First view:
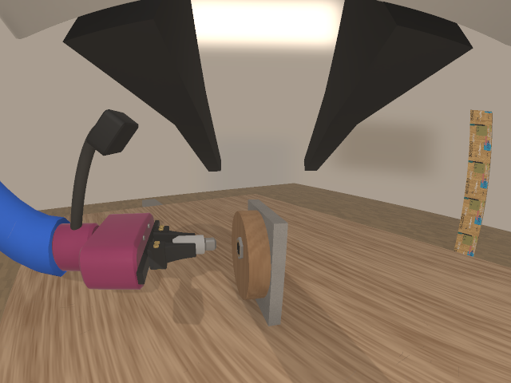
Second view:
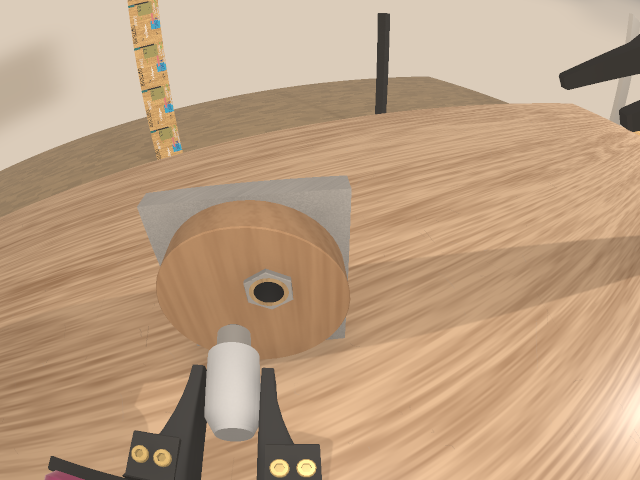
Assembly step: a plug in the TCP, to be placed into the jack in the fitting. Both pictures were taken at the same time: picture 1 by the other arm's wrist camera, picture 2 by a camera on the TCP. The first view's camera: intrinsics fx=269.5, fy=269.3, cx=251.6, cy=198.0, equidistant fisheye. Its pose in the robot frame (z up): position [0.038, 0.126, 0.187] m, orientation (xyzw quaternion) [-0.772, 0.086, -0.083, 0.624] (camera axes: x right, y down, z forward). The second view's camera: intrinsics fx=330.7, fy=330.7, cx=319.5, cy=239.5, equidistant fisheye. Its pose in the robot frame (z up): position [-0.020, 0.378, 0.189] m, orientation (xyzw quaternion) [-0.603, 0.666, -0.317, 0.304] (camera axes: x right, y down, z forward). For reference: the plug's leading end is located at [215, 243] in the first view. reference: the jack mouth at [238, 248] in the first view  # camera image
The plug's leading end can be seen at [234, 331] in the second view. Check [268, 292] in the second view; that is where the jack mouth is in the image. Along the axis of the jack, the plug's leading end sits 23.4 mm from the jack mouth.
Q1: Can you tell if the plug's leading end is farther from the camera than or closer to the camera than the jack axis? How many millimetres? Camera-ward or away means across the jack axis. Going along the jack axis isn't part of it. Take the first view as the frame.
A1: farther, 13.3 mm
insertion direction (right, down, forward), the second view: [-0.09, -0.61, 0.79]
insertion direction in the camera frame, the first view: [0.97, -0.03, 0.24]
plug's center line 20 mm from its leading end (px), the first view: [198, 244]
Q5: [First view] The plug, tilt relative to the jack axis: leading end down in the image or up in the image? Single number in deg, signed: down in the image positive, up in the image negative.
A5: 0.1
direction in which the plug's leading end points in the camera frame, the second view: [-0.16, -0.58, 0.80]
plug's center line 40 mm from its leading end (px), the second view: [233, 414]
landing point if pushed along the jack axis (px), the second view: [238, 292]
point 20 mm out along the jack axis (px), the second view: [267, 325]
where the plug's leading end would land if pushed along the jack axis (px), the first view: [235, 242]
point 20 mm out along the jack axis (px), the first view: [220, 249]
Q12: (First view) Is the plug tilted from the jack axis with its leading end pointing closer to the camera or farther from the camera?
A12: farther
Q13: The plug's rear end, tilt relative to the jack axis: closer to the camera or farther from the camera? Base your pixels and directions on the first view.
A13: closer
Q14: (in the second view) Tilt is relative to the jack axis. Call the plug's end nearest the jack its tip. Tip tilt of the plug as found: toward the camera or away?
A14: As found, the tip is tilted 2.6° away from the camera.
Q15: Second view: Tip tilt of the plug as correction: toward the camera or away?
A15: As correction, the tip should be tilted 2.6° toward the camera.
